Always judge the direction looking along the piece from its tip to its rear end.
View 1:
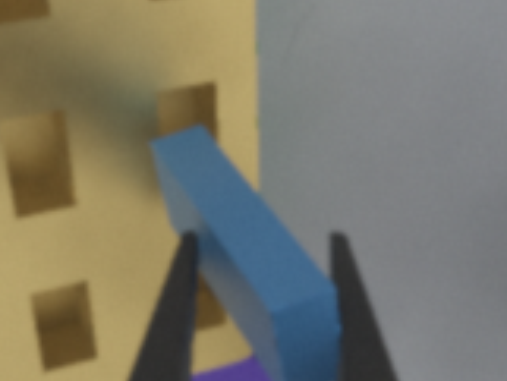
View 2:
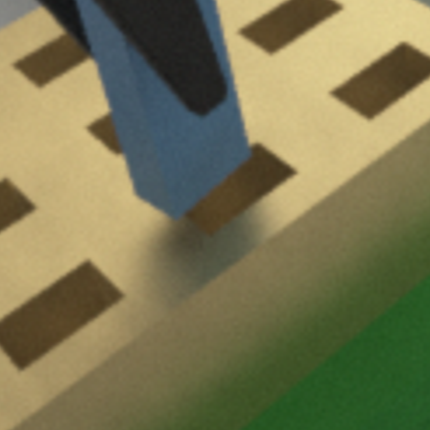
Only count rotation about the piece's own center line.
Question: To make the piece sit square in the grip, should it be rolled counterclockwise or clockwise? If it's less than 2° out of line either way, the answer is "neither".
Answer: Counterclockwise
